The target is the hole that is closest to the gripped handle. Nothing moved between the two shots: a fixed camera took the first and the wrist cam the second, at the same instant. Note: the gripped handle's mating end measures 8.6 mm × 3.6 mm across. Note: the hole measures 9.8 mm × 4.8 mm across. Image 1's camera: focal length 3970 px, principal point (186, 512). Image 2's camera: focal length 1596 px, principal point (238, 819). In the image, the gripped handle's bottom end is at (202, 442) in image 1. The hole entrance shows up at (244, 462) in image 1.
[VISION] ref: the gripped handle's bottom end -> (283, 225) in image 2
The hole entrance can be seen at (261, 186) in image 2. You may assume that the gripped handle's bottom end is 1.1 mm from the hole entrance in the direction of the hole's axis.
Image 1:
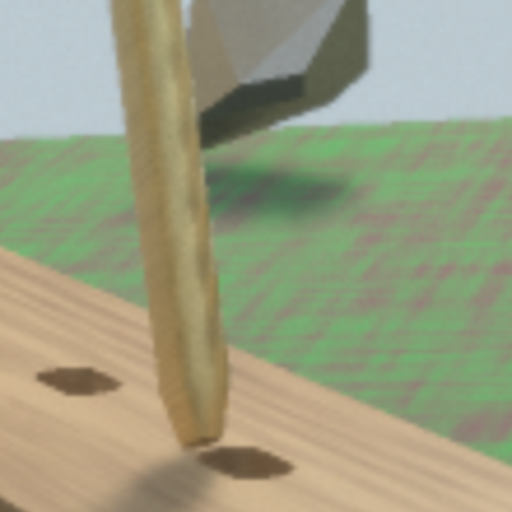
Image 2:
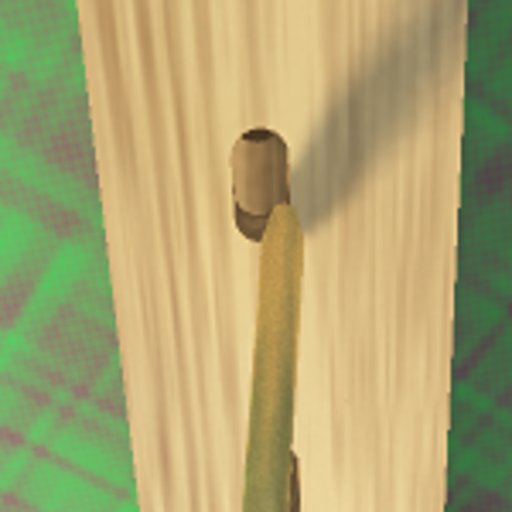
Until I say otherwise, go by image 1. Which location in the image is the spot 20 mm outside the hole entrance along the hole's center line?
(219, 171)
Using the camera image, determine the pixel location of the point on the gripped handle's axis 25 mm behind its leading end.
(155, 84)
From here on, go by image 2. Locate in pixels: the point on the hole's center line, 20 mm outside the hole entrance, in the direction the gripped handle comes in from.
(269, 311)
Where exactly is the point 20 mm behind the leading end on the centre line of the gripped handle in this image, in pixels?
(270, 425)
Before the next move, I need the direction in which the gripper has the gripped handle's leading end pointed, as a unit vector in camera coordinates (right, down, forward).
[0.06, -0.93, 0.37]
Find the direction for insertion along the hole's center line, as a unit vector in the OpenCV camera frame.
[-0.02, -0.73, 0.68]
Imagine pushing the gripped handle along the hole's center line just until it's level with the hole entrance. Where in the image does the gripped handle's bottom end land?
(283, 219)
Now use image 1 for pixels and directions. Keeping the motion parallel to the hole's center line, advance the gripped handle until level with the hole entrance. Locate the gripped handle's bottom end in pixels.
(203, 458)
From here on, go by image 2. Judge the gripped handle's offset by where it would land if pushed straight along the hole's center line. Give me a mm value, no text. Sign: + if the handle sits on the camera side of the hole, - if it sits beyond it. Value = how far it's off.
-3.0
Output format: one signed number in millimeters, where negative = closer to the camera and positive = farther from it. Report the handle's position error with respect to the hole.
3.0
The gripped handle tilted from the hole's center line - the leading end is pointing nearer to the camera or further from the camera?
nearer
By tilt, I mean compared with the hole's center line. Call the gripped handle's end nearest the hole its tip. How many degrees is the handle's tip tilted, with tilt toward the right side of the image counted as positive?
6°
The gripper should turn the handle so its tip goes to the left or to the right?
So the tip goes to the left.
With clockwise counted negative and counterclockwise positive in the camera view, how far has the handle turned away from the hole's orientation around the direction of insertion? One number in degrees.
-6°
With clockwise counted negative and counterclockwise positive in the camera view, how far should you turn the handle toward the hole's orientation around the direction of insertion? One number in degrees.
+6°
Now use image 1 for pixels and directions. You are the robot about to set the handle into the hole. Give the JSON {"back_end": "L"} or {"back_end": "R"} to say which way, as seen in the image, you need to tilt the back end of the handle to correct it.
{"back_end": "R"}
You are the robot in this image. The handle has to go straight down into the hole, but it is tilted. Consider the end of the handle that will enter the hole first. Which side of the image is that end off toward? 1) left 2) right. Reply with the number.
2
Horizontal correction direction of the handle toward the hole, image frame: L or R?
R
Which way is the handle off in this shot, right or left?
It's off to the left.
